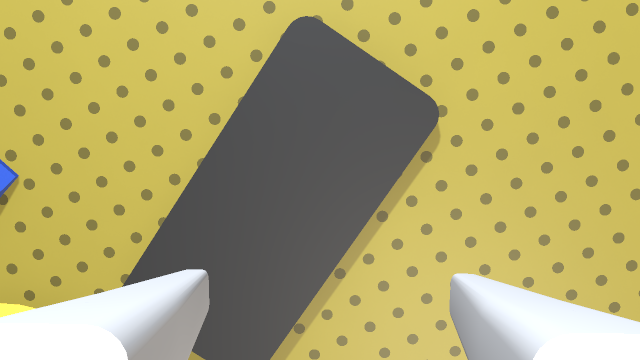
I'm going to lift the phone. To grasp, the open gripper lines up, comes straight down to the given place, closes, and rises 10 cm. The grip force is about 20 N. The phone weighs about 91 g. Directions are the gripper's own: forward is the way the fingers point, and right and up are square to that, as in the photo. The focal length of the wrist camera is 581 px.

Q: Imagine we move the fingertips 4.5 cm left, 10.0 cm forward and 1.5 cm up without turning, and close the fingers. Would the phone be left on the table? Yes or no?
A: Yes

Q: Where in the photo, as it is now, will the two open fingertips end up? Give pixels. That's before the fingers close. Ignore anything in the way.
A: (154, 174) and (305, 176)

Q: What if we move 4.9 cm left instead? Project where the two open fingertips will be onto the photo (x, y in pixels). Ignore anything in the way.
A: (39, 287) and (277, 291)

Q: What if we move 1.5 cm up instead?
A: (207, 240) and (452, 244)

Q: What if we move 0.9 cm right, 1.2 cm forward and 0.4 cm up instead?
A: (247, 264) and (473, 267)

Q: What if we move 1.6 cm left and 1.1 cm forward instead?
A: (162, 275) and (387, 279)
